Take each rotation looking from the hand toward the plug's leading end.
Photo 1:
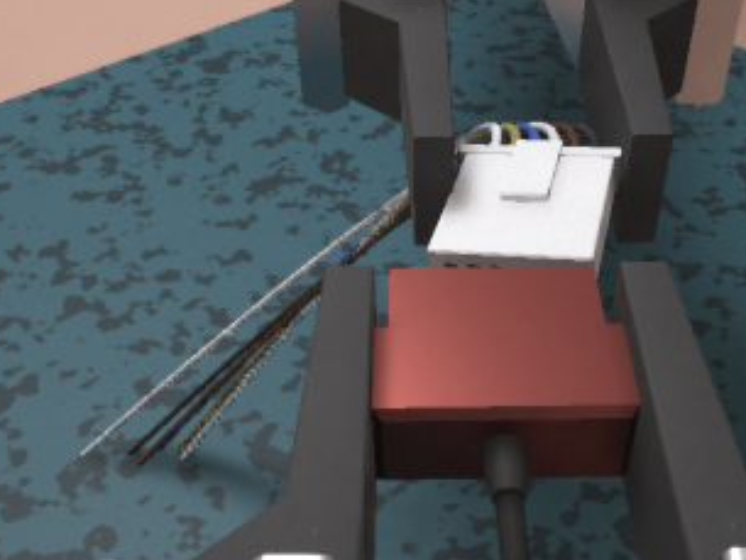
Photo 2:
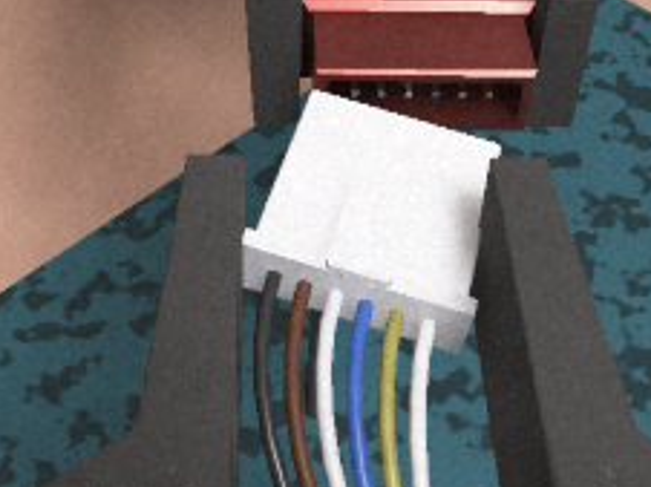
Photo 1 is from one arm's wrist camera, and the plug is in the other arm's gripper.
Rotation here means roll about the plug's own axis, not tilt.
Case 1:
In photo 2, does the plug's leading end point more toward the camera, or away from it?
away
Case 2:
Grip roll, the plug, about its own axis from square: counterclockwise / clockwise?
clockwise
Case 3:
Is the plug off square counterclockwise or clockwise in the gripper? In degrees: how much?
clockwise, 8°
